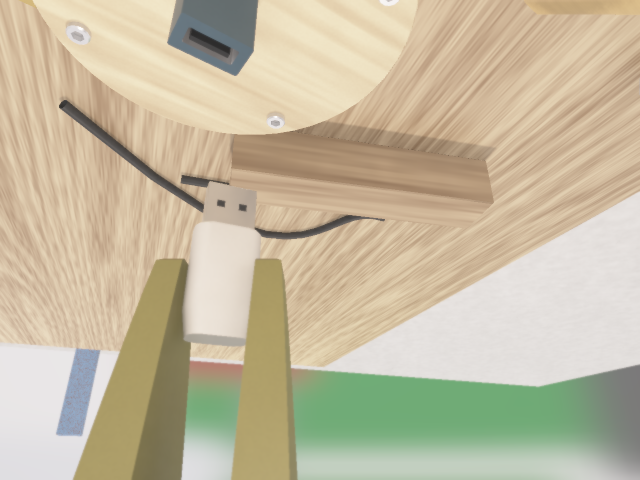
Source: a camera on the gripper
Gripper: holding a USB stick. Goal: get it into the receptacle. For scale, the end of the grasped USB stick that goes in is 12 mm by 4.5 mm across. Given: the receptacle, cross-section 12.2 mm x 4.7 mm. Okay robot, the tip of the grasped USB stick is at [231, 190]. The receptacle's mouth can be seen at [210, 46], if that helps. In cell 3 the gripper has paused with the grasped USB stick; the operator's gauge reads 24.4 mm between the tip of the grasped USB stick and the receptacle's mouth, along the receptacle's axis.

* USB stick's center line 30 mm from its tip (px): [220, 304]
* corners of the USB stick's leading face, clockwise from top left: [209, 180], [257, 190], [252, 199], [206, 189]
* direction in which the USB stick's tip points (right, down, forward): [0.00, -0.89, 0.45]
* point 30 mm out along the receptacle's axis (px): [195, 152]
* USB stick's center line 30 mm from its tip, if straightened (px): [220, 304]
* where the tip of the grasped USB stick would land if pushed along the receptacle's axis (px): [239, 115]
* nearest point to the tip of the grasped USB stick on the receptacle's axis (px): [198, 130]

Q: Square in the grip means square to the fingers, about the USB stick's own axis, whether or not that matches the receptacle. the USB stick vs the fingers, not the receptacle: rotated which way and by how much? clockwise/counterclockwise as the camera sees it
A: clockwise, 23°

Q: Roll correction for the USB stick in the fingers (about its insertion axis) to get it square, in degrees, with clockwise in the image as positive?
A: -23°

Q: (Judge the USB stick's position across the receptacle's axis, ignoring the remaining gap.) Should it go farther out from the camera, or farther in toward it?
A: Farther in toward the camera, 21 mm.

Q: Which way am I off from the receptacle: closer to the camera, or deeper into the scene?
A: Deeper into the scene.

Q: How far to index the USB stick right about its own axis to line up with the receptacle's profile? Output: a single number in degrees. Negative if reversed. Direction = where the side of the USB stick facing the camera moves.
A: +12

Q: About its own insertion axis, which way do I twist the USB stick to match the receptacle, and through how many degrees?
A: Clockwise, through 12 degrees.

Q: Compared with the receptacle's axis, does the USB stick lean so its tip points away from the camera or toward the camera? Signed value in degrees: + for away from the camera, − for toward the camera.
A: 0

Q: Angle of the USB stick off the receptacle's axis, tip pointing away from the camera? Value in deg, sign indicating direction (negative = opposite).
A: 0

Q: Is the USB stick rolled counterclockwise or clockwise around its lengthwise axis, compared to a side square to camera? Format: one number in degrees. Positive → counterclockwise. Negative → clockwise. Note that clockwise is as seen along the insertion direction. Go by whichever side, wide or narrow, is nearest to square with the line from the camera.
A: -10
